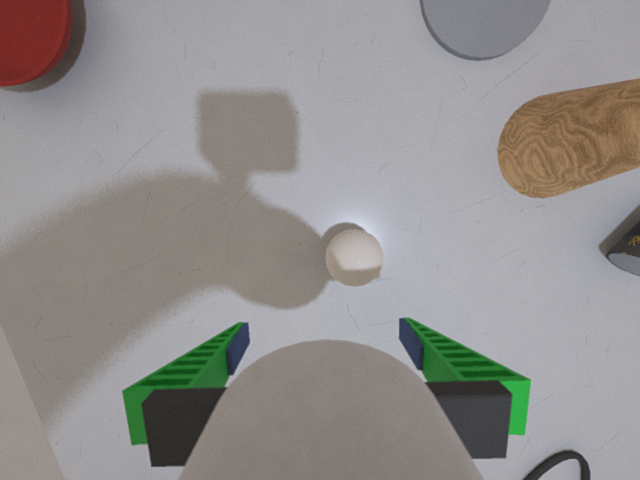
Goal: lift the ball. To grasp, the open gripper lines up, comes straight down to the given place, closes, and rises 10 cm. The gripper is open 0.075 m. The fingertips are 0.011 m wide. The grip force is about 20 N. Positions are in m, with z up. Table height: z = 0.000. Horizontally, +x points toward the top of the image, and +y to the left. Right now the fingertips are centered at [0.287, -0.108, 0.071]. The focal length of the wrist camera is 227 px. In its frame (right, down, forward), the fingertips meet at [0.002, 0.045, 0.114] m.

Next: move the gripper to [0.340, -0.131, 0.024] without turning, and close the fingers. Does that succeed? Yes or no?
No
